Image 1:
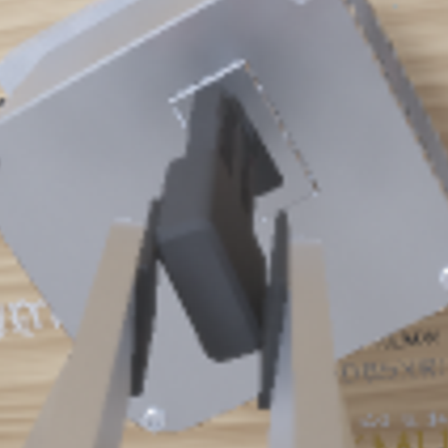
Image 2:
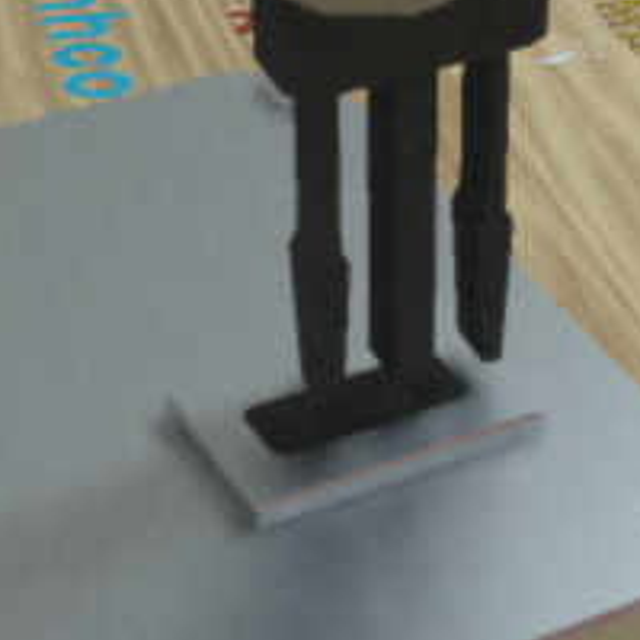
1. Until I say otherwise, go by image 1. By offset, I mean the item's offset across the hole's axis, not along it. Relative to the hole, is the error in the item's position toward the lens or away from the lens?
Toward the lens

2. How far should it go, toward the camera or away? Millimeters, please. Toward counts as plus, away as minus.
-3.4 mm

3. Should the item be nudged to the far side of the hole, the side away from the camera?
Yes

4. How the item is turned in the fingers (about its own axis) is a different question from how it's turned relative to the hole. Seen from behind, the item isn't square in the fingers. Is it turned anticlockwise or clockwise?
anticlockwise

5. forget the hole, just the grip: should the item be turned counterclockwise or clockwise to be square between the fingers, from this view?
clockwise

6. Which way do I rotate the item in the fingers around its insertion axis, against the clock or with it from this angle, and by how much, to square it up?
With the clock, 27°

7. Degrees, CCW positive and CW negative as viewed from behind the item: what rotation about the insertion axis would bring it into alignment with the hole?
8°

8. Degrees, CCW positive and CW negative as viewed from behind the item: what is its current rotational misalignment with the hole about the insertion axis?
-8°

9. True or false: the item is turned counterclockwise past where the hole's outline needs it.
False

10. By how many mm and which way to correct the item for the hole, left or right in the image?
3.3 mm right

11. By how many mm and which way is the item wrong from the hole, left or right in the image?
3.3 mm left

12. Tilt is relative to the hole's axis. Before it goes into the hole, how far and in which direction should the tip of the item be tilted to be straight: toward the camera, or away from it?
7° away from the camera

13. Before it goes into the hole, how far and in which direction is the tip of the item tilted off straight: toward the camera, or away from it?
7° toward the camera
